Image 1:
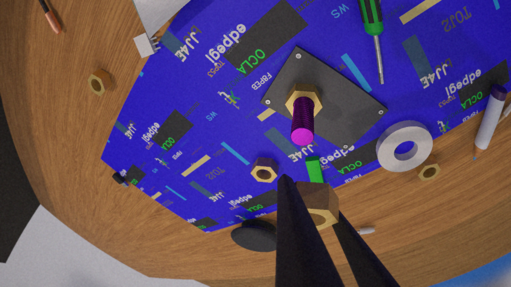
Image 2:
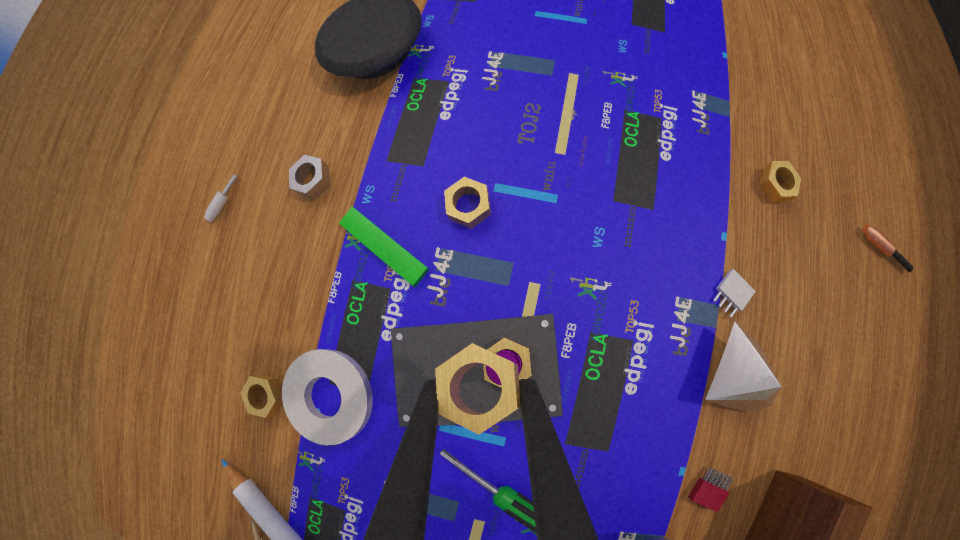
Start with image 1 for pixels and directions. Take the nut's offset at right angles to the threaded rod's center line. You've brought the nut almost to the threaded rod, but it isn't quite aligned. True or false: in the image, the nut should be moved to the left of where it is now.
True
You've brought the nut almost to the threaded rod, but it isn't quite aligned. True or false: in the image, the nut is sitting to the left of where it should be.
False
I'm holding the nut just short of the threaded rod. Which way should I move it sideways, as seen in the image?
Left.
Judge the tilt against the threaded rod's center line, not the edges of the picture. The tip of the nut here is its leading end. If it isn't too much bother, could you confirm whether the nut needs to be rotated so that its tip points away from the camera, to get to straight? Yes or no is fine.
Yes
